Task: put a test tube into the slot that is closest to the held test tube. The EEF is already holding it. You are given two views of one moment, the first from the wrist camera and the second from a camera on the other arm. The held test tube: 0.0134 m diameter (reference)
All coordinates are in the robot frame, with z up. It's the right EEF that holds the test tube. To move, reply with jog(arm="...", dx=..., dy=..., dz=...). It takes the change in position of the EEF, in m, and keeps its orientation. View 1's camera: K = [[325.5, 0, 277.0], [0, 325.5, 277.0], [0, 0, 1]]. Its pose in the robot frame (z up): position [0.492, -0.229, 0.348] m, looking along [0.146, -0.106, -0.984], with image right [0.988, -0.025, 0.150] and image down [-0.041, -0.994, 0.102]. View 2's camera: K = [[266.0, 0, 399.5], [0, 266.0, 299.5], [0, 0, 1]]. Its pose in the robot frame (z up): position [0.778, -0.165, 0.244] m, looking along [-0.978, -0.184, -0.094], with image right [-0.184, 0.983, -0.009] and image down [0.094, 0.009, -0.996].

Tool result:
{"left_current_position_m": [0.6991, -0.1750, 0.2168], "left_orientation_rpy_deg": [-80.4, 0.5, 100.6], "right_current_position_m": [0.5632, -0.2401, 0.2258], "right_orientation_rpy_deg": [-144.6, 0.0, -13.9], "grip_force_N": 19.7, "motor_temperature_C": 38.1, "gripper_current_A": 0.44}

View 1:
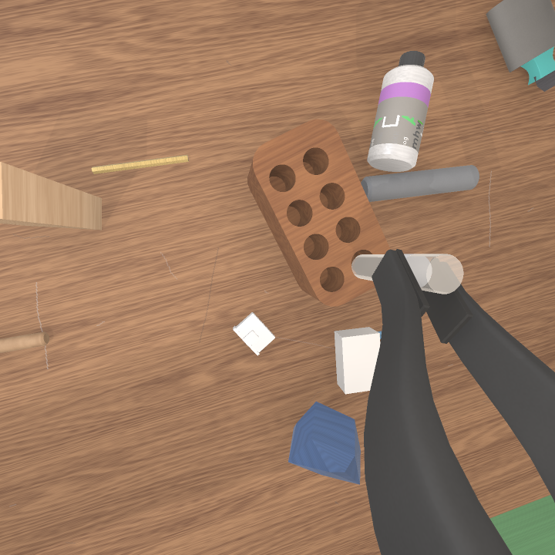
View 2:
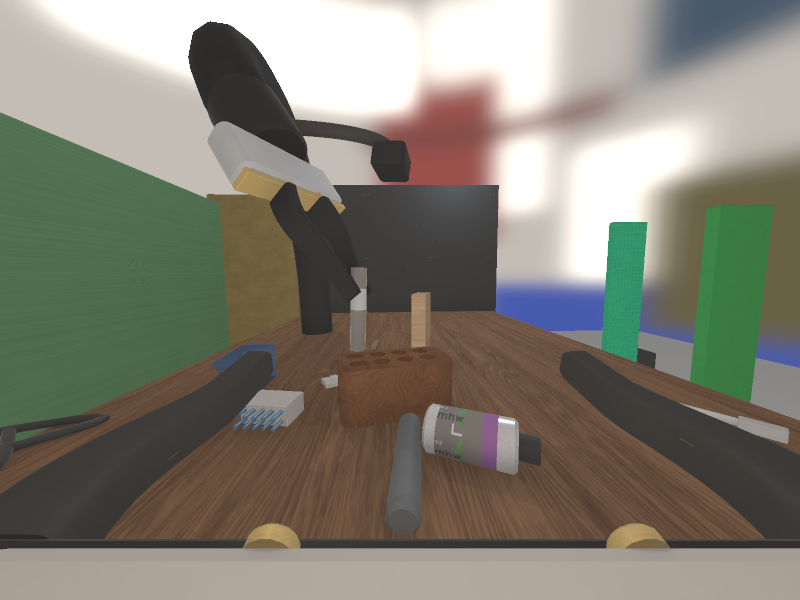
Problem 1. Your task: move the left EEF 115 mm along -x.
jog(arm="left", dx=-0.1150, dy=0.0000, dz=0.0000)
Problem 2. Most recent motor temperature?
38.1 C
